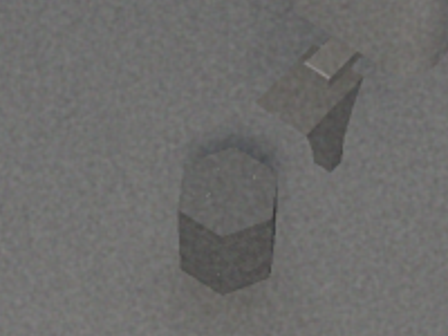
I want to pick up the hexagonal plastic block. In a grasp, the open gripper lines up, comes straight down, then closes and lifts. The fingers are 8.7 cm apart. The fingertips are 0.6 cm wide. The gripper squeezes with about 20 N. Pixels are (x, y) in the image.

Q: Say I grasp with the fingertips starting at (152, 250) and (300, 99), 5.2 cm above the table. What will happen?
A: The fingers miss it, and close on air.
